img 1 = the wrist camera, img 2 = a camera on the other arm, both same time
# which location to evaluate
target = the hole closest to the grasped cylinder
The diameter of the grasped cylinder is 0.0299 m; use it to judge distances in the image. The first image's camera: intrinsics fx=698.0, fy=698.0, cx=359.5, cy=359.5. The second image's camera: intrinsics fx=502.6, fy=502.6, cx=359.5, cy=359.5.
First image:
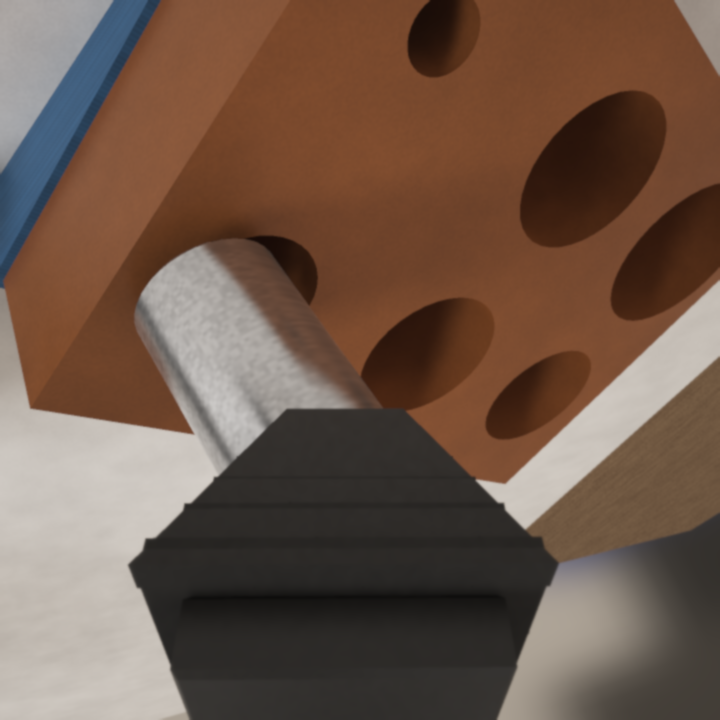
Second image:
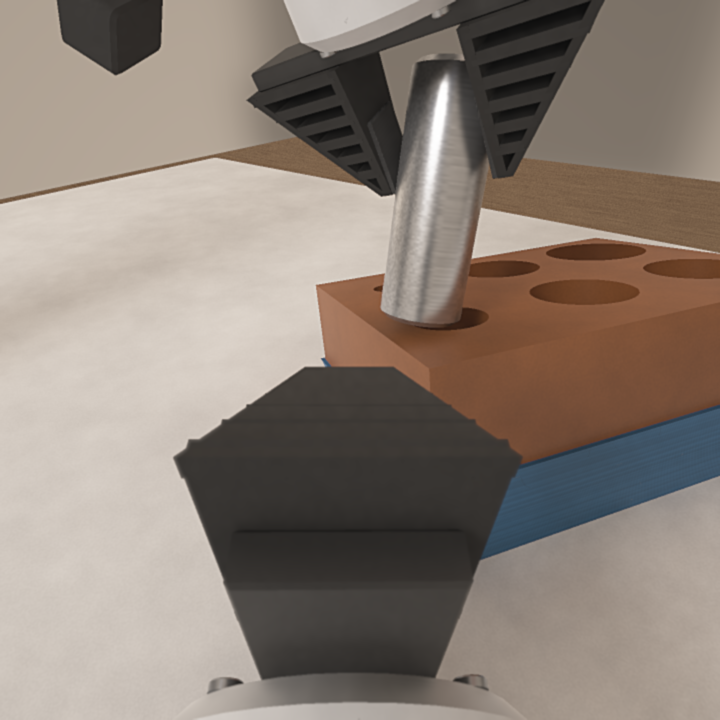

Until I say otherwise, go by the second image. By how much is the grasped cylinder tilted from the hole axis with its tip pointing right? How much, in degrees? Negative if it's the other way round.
-12

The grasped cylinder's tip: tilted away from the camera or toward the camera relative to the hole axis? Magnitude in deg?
Toward, 3°

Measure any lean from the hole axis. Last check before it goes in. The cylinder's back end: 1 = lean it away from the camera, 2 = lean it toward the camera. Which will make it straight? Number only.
2

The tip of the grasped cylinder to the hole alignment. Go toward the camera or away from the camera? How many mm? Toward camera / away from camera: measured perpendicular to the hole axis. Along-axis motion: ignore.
Away, 6.5 mm

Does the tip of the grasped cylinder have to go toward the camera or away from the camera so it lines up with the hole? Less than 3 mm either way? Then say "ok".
Away
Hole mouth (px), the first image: [252, 295]
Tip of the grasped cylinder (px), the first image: [204, 290]
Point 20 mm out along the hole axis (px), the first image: [287, 359]
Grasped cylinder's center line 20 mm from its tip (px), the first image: [252, 365]
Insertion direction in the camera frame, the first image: [-0.43, -0.67, 0.60]
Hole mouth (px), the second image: [448, 317]
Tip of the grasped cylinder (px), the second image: [419, 317]
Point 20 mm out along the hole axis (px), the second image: [446, 266]
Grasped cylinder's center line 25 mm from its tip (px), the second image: [430, 250]
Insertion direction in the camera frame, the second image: [0.10, 0.93, 0.36]
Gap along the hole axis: 2.9 mm
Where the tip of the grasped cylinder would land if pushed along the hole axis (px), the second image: [419, 324]
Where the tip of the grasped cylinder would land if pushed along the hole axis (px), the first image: [199, 281]
